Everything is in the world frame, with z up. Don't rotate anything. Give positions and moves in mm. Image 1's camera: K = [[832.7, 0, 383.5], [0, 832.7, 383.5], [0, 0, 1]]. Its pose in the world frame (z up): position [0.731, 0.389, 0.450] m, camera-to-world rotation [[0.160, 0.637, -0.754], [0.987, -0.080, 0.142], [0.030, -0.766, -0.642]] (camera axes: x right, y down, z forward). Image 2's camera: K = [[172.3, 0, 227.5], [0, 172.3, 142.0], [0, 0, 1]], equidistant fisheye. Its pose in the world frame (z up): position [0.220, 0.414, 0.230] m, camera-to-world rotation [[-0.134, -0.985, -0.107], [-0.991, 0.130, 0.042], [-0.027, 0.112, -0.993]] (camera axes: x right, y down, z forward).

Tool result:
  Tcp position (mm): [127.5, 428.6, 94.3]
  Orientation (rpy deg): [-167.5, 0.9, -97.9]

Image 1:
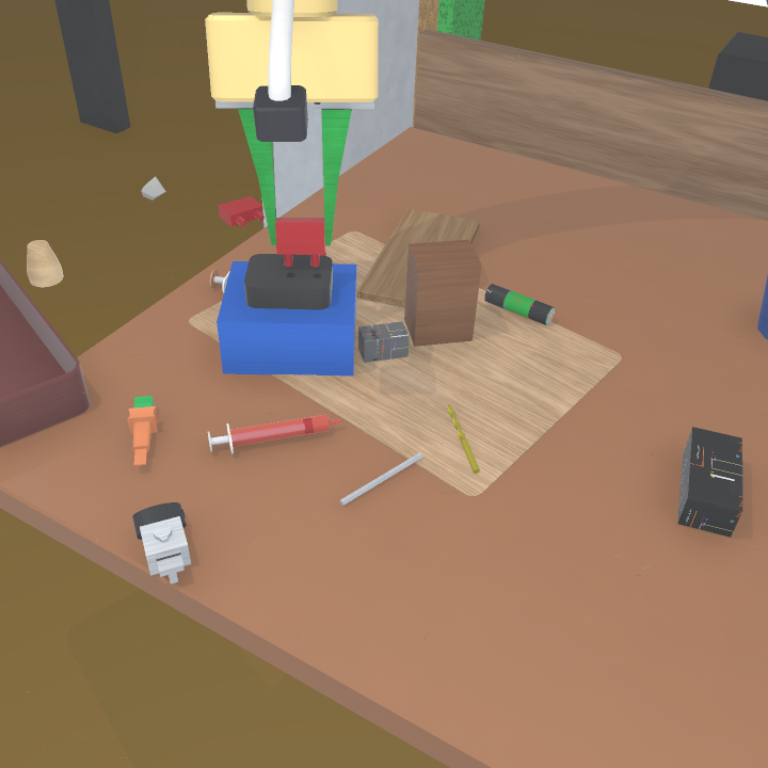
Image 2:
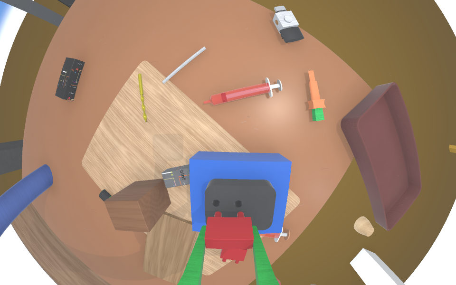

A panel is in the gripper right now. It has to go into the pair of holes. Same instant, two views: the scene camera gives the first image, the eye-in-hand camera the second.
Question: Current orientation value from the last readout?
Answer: [-167.5, 0.9, -97.9]
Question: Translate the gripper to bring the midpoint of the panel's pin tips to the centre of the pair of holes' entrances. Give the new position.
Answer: [137.6, 429.4, 91.1]
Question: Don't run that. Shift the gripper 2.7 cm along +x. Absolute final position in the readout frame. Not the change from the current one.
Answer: [154.5, 428.6, 94.3]
